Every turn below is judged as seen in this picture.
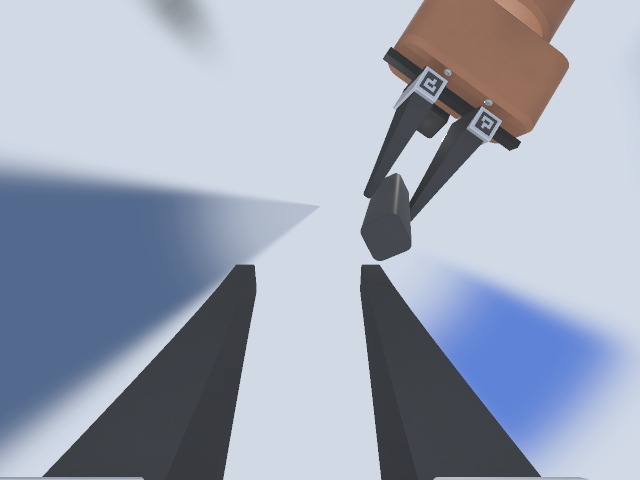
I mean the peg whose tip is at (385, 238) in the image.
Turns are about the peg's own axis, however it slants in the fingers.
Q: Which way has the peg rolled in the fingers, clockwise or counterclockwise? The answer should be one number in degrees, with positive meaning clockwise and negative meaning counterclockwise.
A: 28.4
